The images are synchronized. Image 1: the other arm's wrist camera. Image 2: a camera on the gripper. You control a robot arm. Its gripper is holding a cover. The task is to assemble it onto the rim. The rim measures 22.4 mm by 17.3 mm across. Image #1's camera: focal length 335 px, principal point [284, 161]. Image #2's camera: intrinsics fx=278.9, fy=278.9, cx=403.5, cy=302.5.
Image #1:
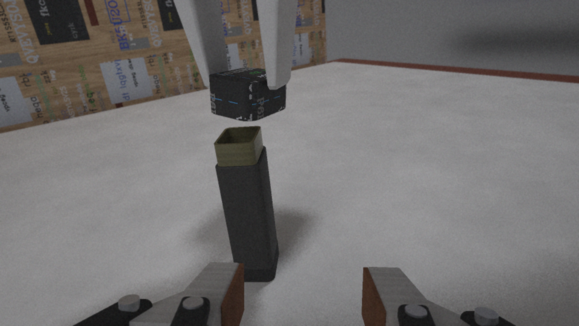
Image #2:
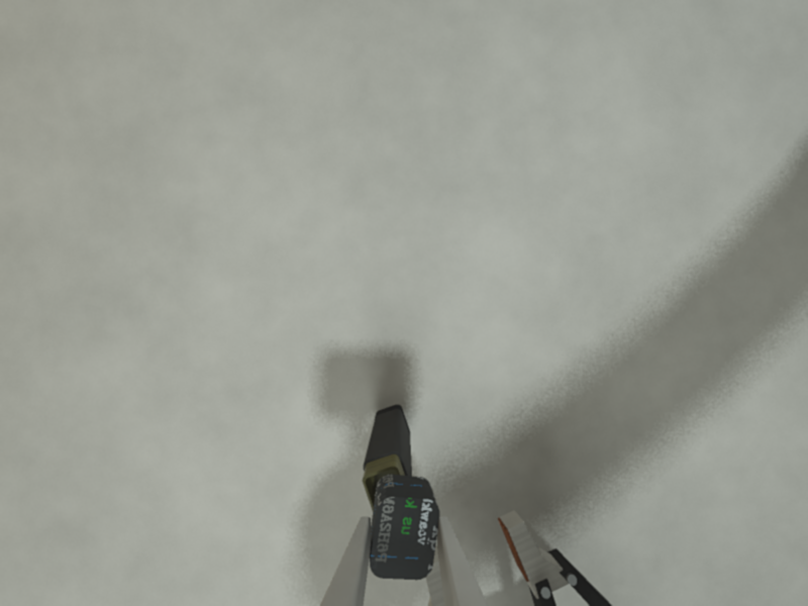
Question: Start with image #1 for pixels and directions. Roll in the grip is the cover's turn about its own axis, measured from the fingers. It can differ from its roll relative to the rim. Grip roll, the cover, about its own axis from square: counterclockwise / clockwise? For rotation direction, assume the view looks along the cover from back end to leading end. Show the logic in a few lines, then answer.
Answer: Across its leading end, its midline runs from [228, 105] to [272, 114]
Square in the fingers, that would run from [226, 105] to [274, 113]
So it's rolled about 8° clockwise
Answer: Clockwise
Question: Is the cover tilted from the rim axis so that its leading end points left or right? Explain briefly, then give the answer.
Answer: Leading end at [249, 109]
10 mm back along its center line: [249, 86]
If it were straight, that would be at [246, 86]
The difference has a component of 2.8 px right
At about 2.45 px/mm, that's 2.8 / 2.45 = 1.1 mm
Its back end leans asin(1.1 / 10) = 6° that way, so its leading end points left
Answer: Left
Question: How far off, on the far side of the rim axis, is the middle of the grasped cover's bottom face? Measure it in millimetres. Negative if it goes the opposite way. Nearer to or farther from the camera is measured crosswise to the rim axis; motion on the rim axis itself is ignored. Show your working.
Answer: Image #1: leading end at [249, 109], rim at [238, 134]
Image #2: leading end at [401, 510], rim at [386, 494]
Let g be the gap along the axis, d the offset away from image #1's camera, and s the offset to the right in image #1
s ≈ 6.3 mm
In image #1 it looks 9.8 mm out along the axis: 0.95 g + 0.32 d - 0.01 s = 9.8
In image #2 it looks 5.0 mm out along the axis: 0.57 g - 0.65 d - 0.51 s = 5.0
Solving: g = 11.3 mm, d = -2.7 mm
Answer: -2.7
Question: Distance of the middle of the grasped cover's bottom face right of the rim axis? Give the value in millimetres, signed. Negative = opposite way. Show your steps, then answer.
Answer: Leading end at [249, 109], rim at [238, 134]
Gap along the axis ≈ 11.3 mm
Pushed straight on, it lands at [253, 134]
Its miss has a component of 14.4 px right
Scale that way ≈ 2.29 px/mm
Offset = 14.4 / 2.29 = 6.3 mm
Answer: 6.3
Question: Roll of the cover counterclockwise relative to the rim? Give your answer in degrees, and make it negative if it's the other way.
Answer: -27
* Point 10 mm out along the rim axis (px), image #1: [235, 113]
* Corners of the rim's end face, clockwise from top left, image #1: [225, 127], [261, 125], [253, 143], [212, 145]
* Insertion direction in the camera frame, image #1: [0.09, 0.91, 0.41]
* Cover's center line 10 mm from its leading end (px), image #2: [403, 528]
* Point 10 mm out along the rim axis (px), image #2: [385, 510]
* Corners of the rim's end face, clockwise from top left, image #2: [360, 476], [396, 464], [412, 511], [376, 523]
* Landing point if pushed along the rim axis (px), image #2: [401, 491]
